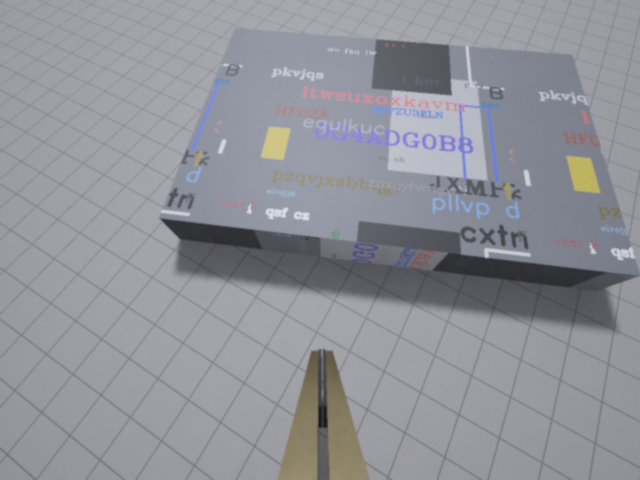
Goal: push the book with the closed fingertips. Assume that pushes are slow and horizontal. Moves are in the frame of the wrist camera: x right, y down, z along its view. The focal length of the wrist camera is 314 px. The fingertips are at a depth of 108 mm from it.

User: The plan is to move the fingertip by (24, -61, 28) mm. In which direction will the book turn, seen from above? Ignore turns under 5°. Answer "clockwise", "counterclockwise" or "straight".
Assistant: straight

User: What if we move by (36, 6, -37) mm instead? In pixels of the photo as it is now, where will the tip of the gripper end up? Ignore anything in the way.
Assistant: (481, 444)
